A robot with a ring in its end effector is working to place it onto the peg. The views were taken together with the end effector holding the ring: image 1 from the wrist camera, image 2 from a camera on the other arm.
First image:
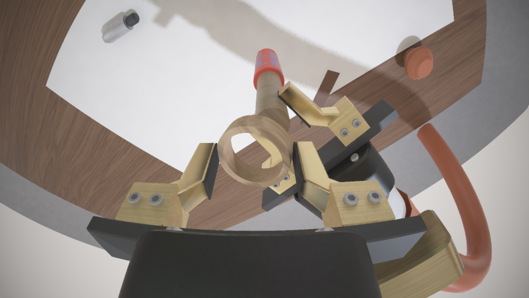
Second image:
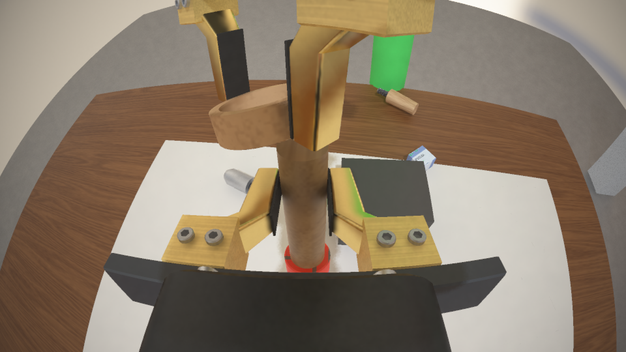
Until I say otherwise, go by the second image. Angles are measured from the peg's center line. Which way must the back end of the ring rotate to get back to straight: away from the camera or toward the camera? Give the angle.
Toward the camera, 11°
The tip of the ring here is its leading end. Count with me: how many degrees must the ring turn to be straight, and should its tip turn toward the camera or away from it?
11 degrees, away from the camera.
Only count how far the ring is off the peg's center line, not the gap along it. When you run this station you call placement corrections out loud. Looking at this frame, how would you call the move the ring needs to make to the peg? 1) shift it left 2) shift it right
2
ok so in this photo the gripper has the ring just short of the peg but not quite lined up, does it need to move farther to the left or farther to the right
farther to the right
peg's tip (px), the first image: (272, 124)
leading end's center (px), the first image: (258, 146)
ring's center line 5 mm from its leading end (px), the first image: (255, 152)
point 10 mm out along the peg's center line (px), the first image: (273, 135)
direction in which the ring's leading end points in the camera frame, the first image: [0.23, -0.57, 0.79]
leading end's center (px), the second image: (269, 127)
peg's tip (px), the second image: (302, 145)
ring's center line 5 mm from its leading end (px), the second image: (264, 111)
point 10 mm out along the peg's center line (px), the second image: (301, 117)
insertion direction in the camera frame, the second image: [0.01, 0.77, 0.64]
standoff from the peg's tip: 7 mm
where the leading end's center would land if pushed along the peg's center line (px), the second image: (271, 147)
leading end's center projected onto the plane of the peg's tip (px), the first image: (258, 137)
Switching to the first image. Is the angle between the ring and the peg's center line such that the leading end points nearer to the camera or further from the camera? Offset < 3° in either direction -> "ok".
ok
